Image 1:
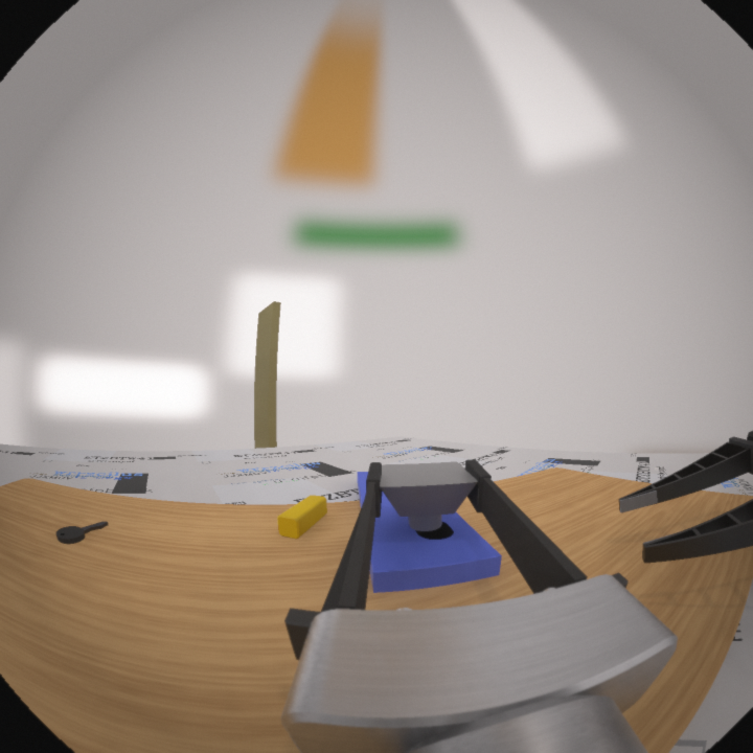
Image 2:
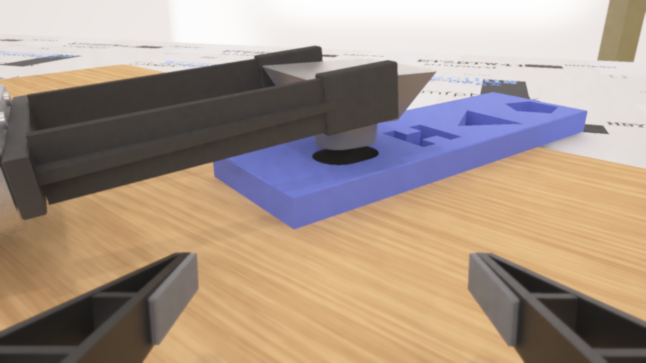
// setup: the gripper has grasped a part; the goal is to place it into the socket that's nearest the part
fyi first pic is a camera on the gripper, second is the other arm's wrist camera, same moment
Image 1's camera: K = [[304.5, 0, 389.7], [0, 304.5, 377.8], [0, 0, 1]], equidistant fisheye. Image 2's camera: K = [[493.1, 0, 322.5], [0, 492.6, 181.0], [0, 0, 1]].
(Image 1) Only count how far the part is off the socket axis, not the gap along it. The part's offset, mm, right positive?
-6 mm

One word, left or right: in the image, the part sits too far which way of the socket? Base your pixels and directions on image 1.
left

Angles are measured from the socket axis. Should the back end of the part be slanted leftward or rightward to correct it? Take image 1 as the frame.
It should be slanted rightward.

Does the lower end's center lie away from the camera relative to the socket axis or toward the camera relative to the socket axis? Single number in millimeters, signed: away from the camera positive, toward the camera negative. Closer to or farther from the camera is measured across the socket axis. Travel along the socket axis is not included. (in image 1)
2

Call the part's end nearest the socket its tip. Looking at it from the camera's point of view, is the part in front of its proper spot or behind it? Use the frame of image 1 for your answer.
behind

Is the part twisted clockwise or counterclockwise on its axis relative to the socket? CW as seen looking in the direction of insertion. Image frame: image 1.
clockwise

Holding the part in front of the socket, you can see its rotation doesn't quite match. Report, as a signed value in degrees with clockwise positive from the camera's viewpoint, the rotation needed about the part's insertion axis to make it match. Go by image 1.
-8 degrees
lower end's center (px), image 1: (424, 522)
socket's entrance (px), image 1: (433, 529)
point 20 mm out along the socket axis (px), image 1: (434, 499)
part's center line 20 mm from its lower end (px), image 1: (424, 492)
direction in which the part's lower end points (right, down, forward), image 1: [0.03, 1.00, -0.08]
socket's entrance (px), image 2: (345, 154)
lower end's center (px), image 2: (345, 142)
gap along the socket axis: 4 mm
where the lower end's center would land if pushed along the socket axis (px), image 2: (345, 149)
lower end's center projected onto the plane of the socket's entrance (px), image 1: (424, 527)

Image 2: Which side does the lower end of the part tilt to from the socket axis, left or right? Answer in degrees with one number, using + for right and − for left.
0
